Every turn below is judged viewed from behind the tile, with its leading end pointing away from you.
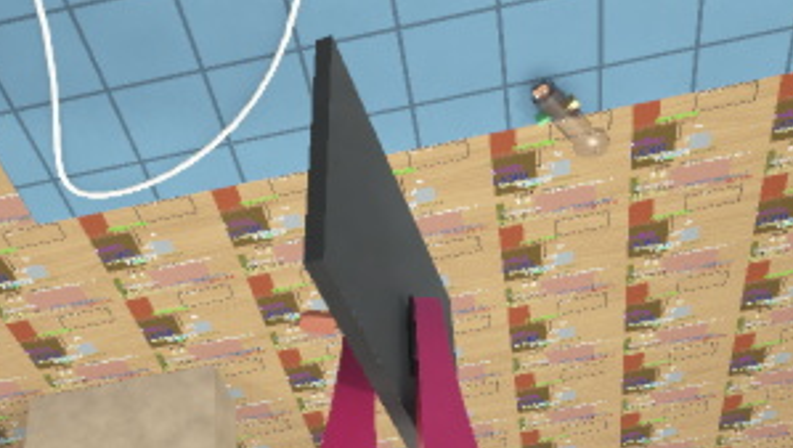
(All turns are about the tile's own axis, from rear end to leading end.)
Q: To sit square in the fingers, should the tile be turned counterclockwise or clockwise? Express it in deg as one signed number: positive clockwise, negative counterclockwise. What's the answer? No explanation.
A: 23.5
